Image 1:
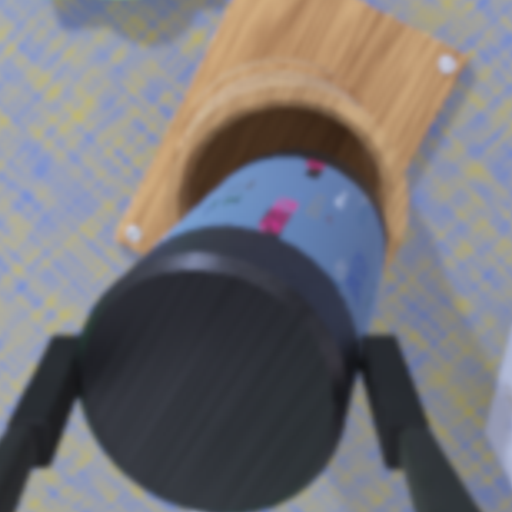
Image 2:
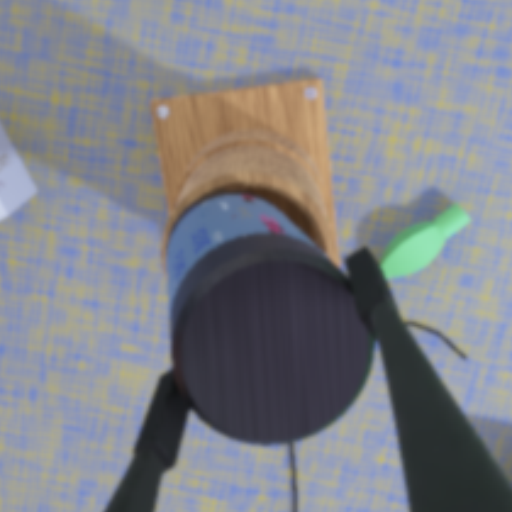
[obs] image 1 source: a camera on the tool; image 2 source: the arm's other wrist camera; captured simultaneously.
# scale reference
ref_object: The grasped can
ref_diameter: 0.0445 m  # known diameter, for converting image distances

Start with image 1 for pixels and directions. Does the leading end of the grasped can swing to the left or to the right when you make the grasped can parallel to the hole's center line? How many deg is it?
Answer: Left, 11.4°
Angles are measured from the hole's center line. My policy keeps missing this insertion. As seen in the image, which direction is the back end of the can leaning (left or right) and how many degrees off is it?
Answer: Left, 11.4 degrees
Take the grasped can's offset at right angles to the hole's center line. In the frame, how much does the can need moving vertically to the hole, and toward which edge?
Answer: 6.0 mm, toward the top edge
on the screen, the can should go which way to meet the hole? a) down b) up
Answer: b
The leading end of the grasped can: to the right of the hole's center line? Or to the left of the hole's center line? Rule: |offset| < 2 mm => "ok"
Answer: Right
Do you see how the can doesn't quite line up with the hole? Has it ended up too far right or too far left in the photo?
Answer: It's ended up too far right.
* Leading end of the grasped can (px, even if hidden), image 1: (298, 234)
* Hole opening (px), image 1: (285, 207)
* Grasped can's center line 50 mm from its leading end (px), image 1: (260, 297)
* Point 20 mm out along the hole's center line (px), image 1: (288, 225)
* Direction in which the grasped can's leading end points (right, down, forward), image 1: [0.26, -0.23, 0.94]
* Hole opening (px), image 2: (247, 256)
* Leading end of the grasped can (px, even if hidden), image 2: (229, 252)
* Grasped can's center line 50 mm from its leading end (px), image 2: (248, 291)
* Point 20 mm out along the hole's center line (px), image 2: (246, 278)
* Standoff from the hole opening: 4.2 mm
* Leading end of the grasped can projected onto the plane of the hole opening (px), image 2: (230, 248)
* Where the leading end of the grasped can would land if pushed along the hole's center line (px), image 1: (297, 230)
